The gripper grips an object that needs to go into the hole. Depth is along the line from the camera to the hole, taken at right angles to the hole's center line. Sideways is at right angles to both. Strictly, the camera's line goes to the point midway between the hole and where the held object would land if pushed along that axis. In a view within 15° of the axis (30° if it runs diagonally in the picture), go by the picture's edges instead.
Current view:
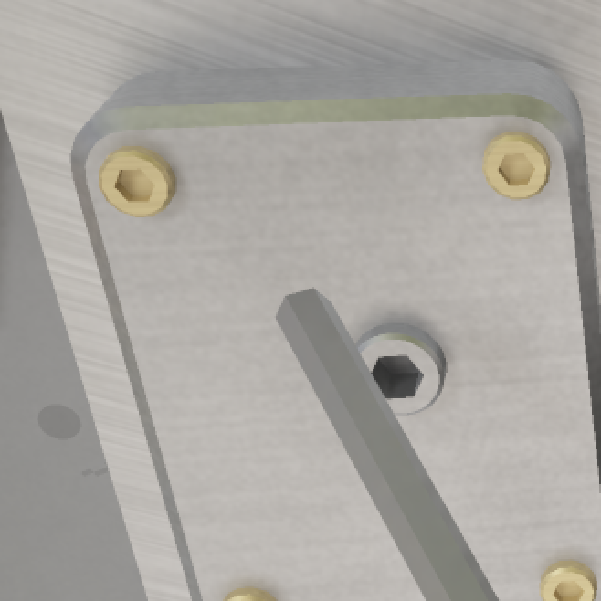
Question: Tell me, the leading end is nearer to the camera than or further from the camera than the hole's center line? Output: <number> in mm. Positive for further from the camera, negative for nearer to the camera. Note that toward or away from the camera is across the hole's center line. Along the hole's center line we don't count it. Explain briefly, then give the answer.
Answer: Leading end at (302,307), hole at (396,377)
Gap along the axis ≈ 14.2 mm
Pushed straight in, it lands at (327,240)
Its miss has a component of 110.5 px nearer to the camera
Scale that way ≈ 10.62 px/mm
Offset = 110.5 / 10.62 = 10.4 mm
Final answer: -10.4

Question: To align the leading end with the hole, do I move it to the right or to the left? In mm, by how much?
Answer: right, 8.4 mm

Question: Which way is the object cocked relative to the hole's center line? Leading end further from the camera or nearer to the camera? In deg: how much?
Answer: nearer, 11 degrees

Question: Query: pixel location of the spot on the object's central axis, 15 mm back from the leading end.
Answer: (376,442)

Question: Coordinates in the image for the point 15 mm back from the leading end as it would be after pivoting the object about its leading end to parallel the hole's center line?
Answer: (268,395)
